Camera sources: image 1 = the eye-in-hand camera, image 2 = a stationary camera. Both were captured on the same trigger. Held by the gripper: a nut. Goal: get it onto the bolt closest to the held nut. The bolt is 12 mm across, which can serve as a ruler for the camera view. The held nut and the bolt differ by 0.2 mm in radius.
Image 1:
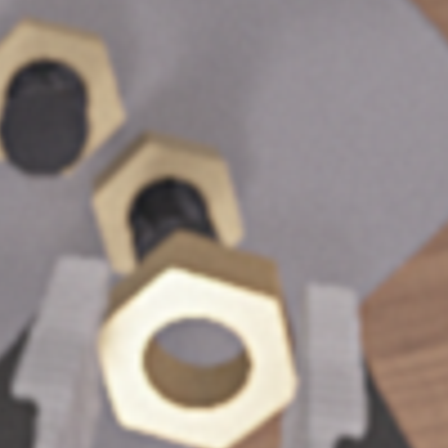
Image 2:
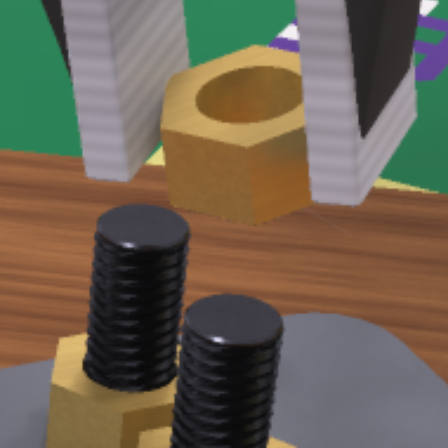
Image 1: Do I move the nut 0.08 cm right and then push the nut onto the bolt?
Not yet. That move goes the wrong way. Tilt the nut's rear end 11° right and 5° closer to the camera, pivoting on its leading end. Move the nut 0.08 cm left. Then slide it straight on.
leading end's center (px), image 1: (202, 317)
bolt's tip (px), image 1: (180, 263)
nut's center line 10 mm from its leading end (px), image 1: (196, 363)
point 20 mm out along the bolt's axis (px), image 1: (195, 321)
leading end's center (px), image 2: (258, 174)
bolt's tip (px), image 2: (234, 317)
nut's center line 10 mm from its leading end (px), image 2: (251, 96)
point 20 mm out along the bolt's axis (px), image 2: (252, 161)
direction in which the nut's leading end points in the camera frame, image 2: [0.19, 0.76, 0.62]
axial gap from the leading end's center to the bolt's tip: 1.87 cm
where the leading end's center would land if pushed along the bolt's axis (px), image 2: (241, 319)
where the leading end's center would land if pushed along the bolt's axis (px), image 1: (187, 264)
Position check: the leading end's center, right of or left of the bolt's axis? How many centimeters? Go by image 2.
right, 0.09 cm
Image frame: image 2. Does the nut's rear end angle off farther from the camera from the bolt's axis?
no
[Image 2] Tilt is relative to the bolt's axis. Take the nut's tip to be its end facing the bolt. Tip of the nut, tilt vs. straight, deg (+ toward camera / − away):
-5°
